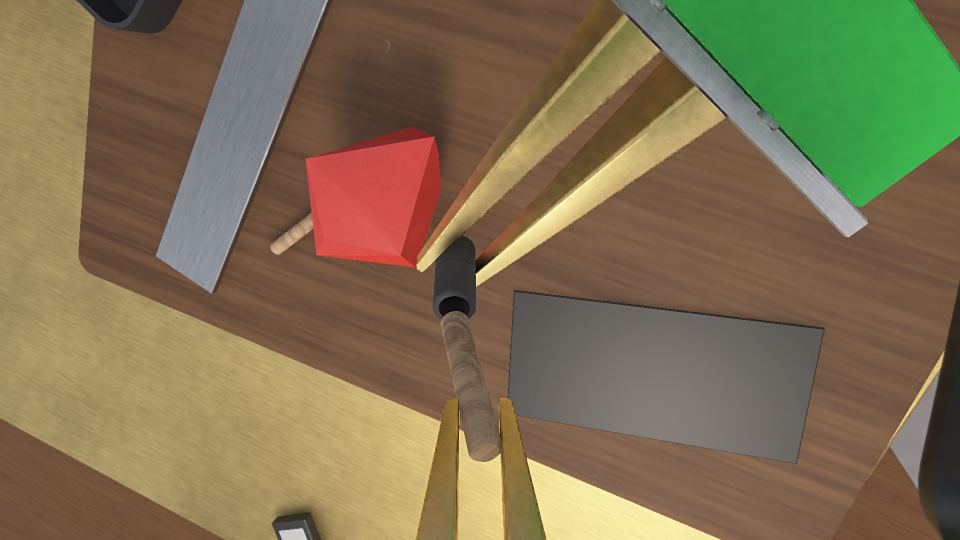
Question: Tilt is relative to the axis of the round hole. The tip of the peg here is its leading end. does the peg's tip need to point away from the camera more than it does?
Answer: no
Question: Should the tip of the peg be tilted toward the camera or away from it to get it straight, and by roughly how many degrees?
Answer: Toward the camera, 5°
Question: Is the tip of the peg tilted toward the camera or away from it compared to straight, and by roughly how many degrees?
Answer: Away from the camera, 5°
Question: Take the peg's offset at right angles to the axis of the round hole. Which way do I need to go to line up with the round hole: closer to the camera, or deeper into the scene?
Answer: Closer to the camera.
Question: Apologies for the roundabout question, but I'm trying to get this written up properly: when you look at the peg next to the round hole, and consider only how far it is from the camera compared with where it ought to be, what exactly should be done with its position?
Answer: Move it closer to the camera
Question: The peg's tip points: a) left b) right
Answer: a
